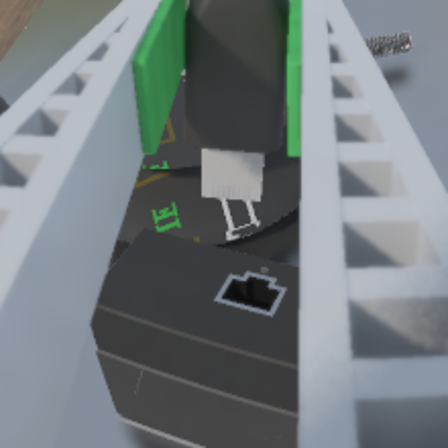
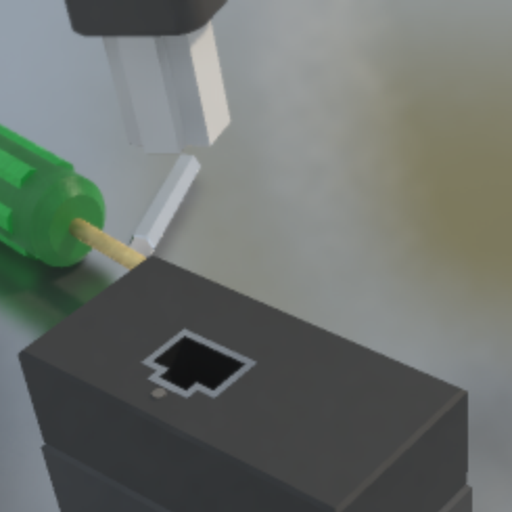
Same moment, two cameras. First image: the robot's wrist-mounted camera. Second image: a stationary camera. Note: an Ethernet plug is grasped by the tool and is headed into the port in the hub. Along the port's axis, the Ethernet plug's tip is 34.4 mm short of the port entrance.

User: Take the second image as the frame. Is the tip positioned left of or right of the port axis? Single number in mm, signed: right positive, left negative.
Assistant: 2.7

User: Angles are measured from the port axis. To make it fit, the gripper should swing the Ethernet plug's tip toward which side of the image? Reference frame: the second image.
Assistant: Left

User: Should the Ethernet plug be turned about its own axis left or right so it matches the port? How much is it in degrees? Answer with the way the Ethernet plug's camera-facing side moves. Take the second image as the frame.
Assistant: Left, 19°

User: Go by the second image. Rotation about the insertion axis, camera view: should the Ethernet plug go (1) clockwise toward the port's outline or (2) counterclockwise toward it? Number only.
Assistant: 1

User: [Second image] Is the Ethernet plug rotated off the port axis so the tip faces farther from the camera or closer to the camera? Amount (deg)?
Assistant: Closer, 6°

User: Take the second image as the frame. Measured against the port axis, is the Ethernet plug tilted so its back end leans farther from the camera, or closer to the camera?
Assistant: Farther

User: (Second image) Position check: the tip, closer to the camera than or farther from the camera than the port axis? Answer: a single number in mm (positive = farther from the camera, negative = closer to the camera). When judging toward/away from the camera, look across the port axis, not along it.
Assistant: 2.1

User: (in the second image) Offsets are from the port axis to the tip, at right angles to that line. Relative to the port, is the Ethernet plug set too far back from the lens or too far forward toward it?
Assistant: Too far back from the lens, 2.1 mm.
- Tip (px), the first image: (232, 188)
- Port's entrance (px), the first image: (250, 294)
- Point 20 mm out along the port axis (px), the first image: (245, 231)
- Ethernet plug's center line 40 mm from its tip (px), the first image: (239, 13)
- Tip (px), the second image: (180, 134)
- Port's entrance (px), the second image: (198, 362)
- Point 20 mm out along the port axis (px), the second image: (177, 244)
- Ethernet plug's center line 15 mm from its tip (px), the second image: (153, 15)
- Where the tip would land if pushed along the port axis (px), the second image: (215, 351)
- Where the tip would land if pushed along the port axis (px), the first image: (243, 304)

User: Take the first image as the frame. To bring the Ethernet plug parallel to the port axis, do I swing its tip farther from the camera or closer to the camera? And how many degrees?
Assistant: Closer, 5°

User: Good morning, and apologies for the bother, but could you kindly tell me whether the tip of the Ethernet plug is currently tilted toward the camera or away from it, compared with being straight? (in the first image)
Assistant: Away

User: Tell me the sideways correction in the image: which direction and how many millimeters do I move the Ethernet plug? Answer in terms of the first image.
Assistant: Right, 1.8 mm
